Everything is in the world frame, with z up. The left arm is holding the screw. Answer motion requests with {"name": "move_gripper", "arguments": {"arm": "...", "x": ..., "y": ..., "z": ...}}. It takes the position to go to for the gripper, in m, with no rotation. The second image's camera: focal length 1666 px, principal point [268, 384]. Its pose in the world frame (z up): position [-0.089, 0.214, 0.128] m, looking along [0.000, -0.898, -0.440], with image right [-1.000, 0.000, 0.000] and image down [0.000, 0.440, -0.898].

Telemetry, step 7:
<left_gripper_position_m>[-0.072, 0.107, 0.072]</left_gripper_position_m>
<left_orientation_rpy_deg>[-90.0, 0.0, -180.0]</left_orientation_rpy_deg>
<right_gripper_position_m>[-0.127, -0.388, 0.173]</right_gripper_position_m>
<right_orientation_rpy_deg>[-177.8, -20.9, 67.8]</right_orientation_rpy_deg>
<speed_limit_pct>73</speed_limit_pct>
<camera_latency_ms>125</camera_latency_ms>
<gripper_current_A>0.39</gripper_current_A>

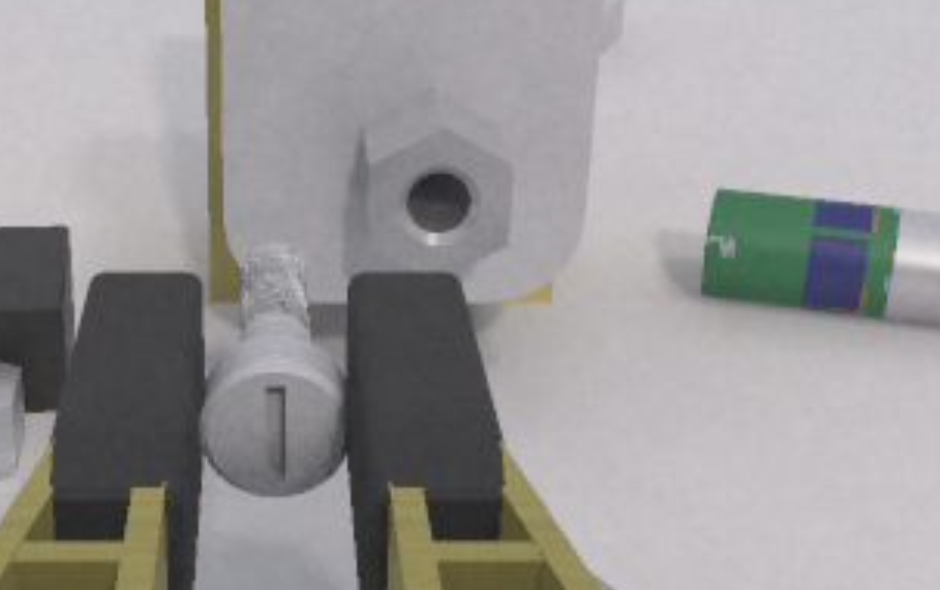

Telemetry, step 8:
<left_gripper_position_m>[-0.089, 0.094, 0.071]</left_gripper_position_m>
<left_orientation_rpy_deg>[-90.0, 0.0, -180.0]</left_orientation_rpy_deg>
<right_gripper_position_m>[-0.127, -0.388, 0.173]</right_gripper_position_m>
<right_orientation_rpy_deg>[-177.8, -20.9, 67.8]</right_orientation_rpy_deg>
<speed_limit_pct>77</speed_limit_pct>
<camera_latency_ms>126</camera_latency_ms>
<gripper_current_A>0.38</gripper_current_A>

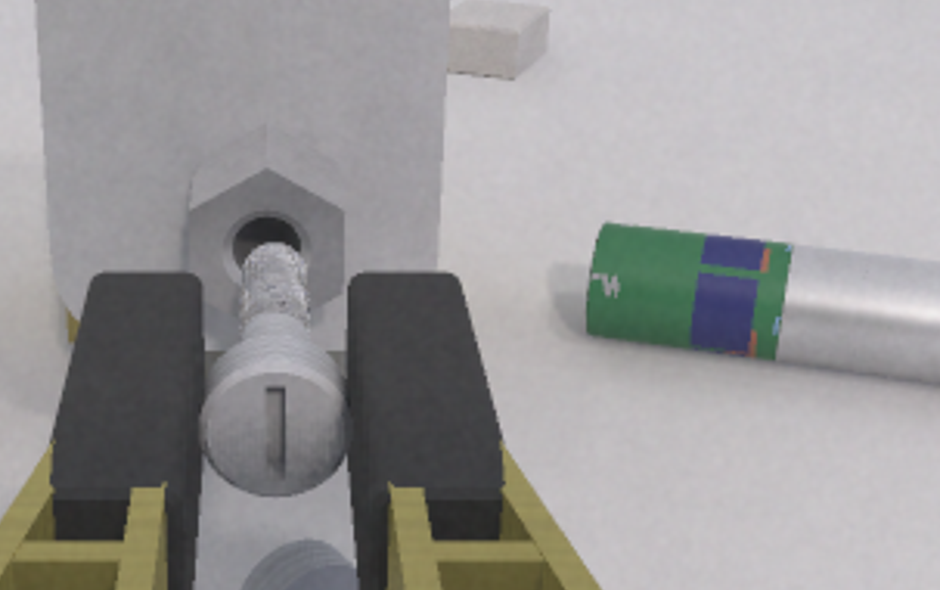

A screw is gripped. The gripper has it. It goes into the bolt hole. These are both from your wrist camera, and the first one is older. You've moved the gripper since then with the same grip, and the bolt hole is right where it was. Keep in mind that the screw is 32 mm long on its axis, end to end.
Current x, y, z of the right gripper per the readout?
[-0.127, -0.388, 0.173]
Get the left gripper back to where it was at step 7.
{"name": "move_gripper", "arguments": {"arm": "left", "x": -0.072, "y": 0.107, "z": 0.072}}
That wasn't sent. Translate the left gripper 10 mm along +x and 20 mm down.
{"name": "move_gripper", "arguments": {"arm": "left", "x": -0.079, "y": 0.094, "z": 0.051}}
